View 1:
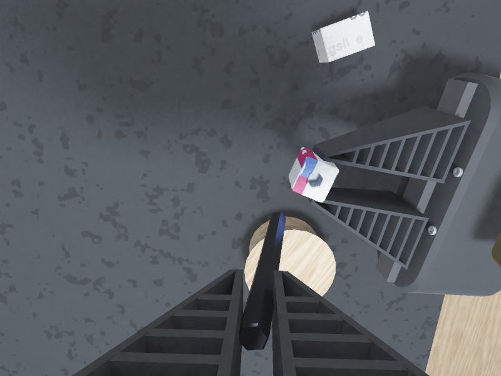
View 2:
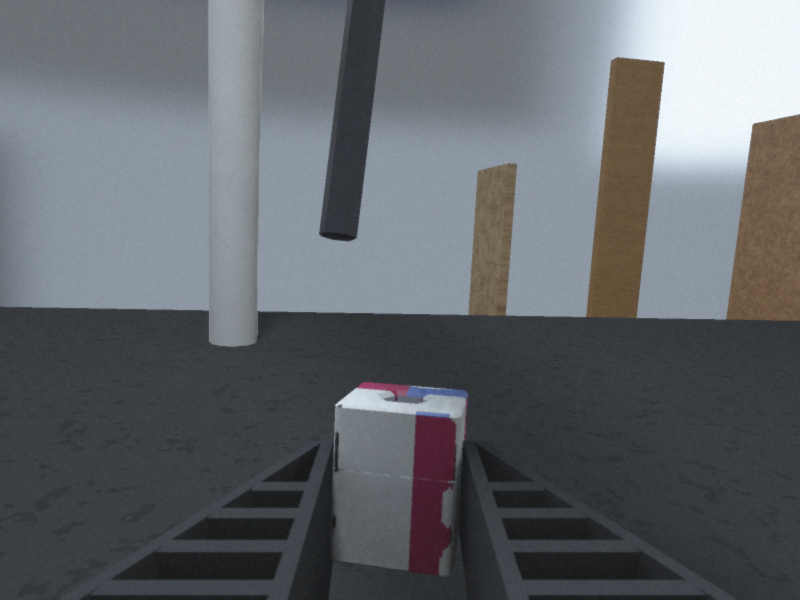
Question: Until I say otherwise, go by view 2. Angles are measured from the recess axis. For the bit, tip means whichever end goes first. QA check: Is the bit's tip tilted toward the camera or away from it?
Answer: The tip is tilted 6.9° toward the camera.
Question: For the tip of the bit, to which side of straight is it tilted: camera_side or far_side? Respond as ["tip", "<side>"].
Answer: ["tip", "camera_side"]
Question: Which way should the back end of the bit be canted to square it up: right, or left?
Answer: It should be canted left.
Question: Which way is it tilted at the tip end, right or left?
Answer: left
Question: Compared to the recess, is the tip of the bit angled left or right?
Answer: Left.
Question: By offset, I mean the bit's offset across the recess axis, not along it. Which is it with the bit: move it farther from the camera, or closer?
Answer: Move it closer to the camera, 17.2 mm.
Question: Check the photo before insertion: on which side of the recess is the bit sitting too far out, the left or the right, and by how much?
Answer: The left, 12.7 mm
